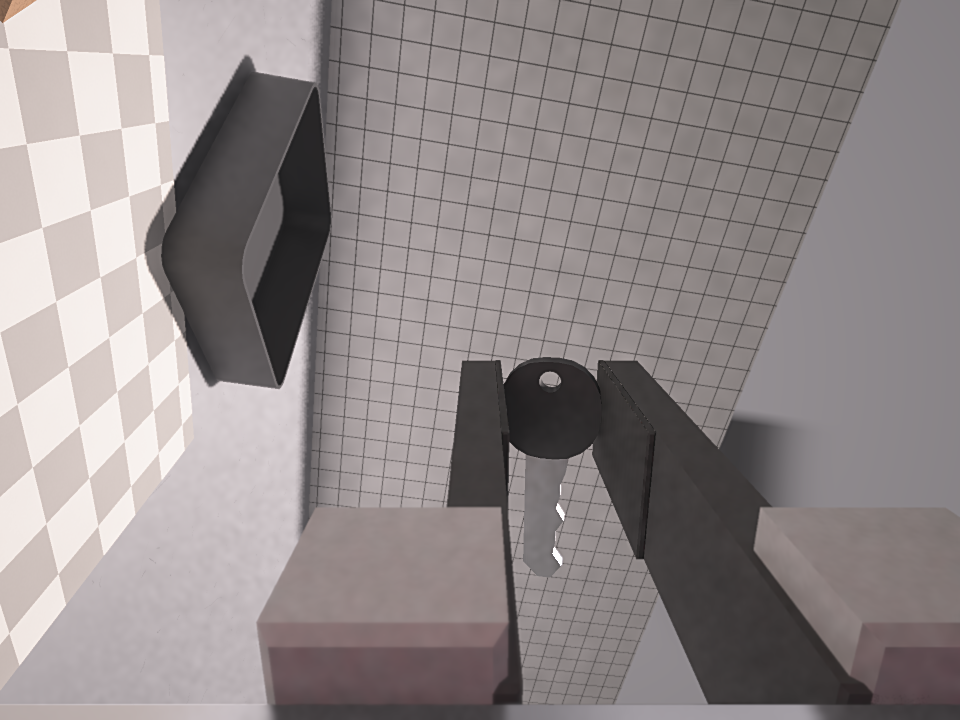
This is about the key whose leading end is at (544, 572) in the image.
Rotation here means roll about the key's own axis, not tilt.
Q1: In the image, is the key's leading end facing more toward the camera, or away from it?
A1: Away
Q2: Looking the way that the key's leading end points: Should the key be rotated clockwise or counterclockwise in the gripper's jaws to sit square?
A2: Counterclockwise
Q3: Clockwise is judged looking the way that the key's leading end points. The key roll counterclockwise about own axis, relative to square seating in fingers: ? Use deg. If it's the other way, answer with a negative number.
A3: -11.6
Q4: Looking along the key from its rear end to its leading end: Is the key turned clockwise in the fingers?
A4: Yes
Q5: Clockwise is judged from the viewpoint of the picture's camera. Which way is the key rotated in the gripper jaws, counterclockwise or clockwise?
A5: Clockwise
